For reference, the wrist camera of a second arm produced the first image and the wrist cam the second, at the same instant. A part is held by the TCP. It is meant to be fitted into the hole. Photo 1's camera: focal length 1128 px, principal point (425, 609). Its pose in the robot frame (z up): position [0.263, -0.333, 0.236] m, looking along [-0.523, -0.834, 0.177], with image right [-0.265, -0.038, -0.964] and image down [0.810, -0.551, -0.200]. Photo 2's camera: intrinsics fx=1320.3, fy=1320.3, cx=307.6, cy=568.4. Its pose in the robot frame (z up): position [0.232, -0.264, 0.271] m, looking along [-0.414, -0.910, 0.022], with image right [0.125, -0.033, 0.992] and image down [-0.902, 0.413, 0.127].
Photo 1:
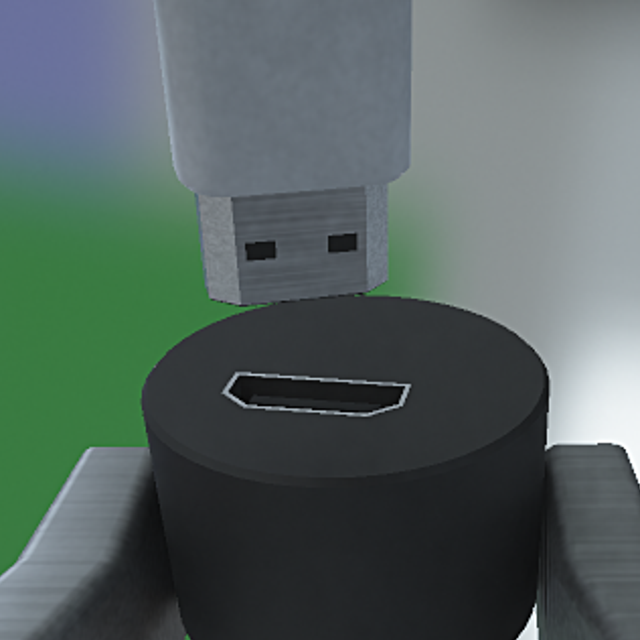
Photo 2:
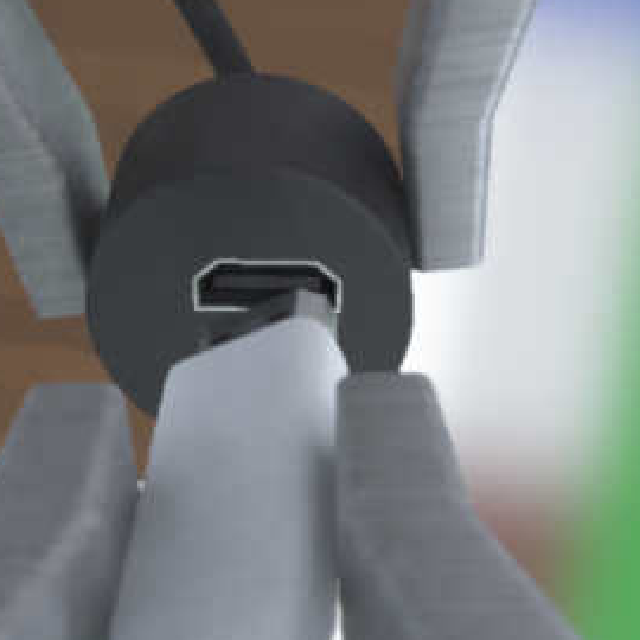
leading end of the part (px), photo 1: (299, 289)
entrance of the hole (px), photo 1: (313, 395)
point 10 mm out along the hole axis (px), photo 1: (304, 280)
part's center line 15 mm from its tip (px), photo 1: (287, 83)
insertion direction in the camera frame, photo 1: [0.01, 0.79, 0.62]
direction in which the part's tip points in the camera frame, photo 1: [-0.02, 0.77, 0.64]
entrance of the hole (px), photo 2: (267, 286)
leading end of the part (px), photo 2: (263, 323)
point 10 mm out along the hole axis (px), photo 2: (263, 338)
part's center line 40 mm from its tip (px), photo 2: (226, 599)
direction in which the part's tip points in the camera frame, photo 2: [0.05, -0.66, 0.75]
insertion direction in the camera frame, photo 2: [0.01, -0.68, 0.73]
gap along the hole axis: 9.9 mm
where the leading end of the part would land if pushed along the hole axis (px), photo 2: (266, 271)
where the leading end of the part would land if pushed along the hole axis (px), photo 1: (308, 404)

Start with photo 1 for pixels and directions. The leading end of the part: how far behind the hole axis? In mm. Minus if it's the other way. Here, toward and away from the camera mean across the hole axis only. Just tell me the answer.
-1.7

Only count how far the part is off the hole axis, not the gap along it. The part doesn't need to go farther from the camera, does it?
Yes, it does.

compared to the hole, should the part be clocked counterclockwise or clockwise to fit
clockwise

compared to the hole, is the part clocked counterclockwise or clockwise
counterclockwise

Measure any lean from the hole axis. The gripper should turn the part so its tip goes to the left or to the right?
So the tip goes to the right.

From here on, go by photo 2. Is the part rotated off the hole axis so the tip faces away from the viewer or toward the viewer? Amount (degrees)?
away, 1°
